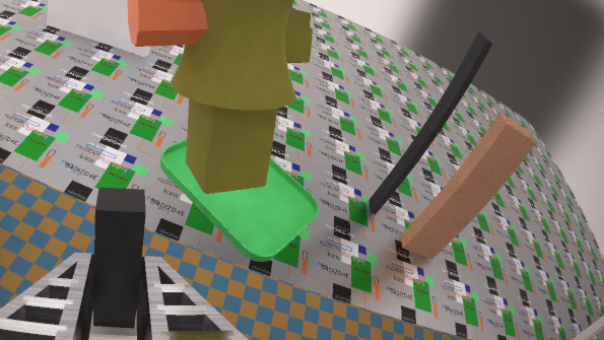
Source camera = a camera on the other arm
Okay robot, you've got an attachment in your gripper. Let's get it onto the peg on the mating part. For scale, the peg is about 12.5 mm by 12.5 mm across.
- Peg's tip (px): [121, 199]
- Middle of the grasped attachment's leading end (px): [224, 174]
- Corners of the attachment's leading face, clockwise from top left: [184, 161], [241, 156], [267, 186], [203, 195]
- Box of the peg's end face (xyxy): [95, 187, 145, 212]
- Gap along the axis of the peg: 8.7 mm
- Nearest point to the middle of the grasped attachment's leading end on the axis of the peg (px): [122, 168]
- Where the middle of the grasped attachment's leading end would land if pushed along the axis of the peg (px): [219, 203]
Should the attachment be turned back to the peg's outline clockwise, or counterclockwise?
clockwise
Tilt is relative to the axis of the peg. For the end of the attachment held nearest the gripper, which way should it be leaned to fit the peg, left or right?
right
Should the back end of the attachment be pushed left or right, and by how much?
Right, 3°
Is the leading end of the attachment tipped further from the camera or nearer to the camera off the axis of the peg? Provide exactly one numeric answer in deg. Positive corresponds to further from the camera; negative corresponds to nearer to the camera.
+5
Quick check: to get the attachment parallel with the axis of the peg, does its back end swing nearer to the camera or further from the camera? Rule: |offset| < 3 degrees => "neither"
Further
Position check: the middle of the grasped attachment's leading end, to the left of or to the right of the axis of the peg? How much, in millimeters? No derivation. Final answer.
25.8 mm right
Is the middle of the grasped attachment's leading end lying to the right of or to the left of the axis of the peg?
Right
